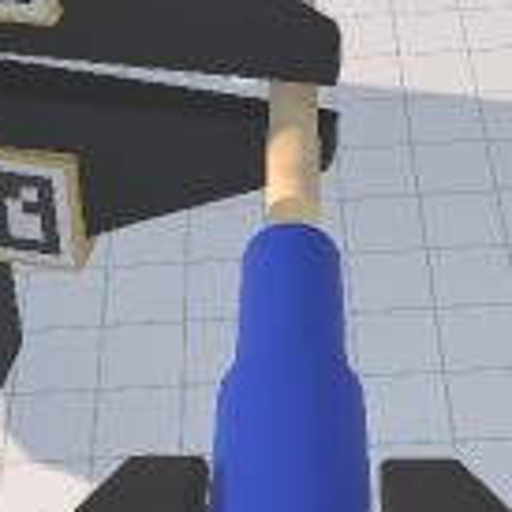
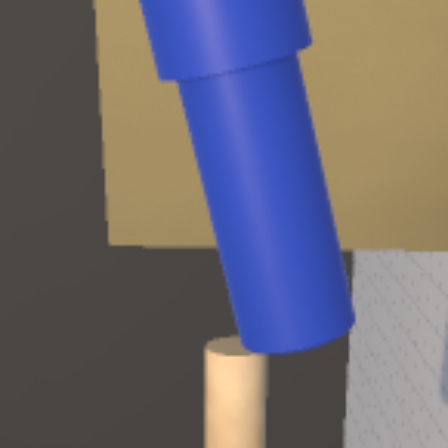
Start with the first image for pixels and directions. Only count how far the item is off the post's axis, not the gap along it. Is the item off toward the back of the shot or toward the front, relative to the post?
Toward the back
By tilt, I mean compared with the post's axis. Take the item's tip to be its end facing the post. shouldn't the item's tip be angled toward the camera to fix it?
yes
